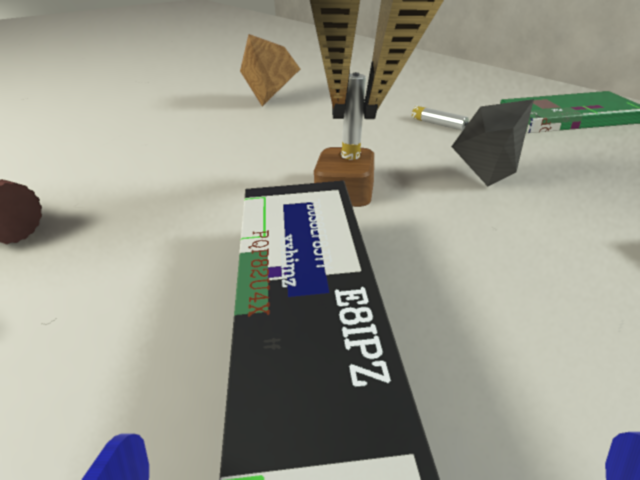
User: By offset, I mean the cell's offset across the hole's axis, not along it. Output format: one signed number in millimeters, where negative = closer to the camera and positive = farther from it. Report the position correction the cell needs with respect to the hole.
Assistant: 5.6

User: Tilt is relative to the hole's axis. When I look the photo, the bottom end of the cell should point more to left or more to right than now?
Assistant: right
